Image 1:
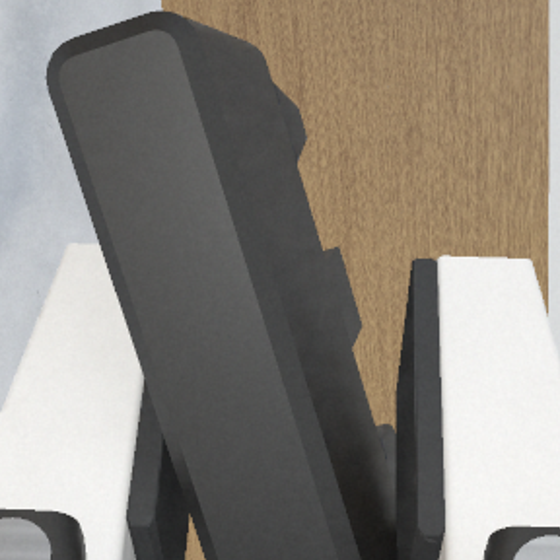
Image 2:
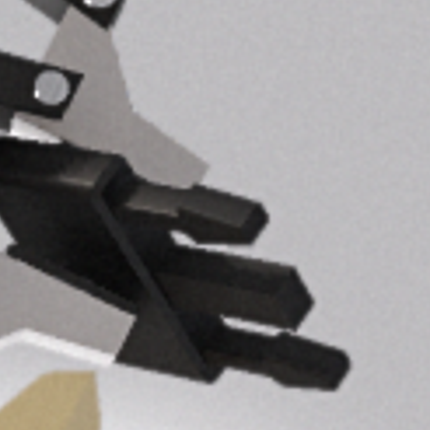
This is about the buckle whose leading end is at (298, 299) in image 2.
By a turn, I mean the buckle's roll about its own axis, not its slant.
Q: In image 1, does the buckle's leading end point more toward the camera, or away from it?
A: away
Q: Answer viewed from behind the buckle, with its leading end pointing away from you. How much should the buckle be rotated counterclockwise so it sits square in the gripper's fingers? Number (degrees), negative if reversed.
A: -19
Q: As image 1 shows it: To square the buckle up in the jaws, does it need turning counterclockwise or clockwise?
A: clockwise
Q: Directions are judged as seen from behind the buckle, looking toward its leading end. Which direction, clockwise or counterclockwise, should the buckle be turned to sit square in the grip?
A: clockwise
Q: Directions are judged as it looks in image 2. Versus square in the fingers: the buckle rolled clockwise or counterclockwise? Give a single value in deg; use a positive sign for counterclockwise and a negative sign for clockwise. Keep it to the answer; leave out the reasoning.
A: -19
